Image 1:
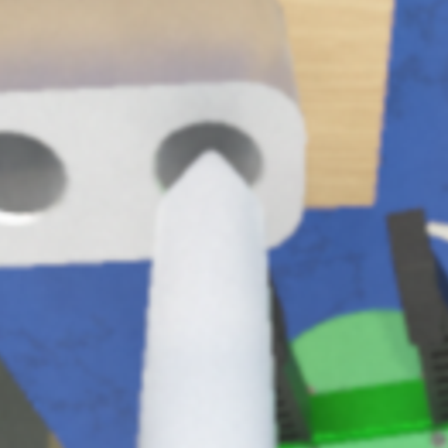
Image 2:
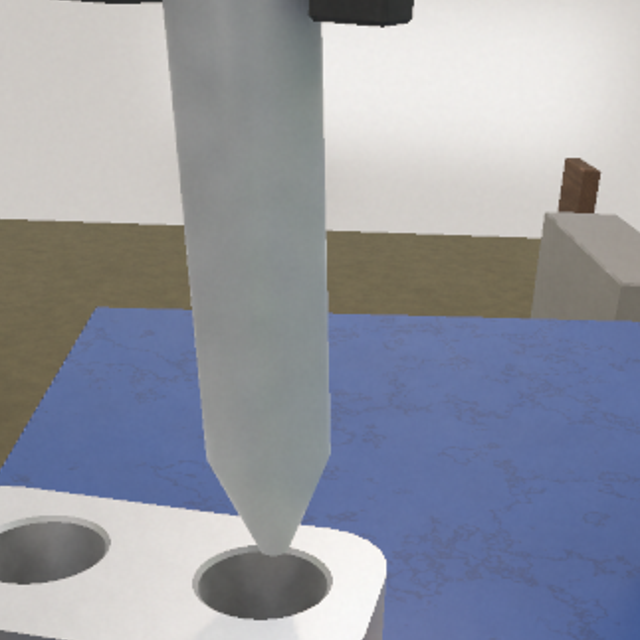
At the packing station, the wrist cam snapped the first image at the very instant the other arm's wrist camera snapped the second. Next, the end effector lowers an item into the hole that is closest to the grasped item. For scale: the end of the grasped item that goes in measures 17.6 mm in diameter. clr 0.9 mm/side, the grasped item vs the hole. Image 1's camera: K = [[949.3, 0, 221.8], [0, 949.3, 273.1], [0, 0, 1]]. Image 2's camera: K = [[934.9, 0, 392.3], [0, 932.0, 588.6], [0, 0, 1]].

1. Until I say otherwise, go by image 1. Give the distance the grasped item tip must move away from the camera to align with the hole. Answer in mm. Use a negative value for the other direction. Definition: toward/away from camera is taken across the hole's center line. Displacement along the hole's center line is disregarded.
+4

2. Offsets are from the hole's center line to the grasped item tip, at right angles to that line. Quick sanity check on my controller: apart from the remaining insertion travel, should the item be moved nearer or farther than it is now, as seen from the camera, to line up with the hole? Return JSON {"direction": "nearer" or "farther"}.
{"direction": "farther"}

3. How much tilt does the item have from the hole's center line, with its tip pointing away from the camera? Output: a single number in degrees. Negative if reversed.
0
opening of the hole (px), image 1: (208, 168)
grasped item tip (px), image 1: (211, 162)
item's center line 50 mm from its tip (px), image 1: (208, 375)
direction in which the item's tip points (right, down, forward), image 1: [0.00, -0.67, 0.74]
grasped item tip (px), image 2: (274, 548)
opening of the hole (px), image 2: (263, 579)
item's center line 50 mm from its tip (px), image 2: (254, 196)
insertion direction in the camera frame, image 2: [-0.05, 0.84, 0.55]
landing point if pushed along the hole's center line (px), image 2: (274, 567)
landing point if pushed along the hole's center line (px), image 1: (210, 151)
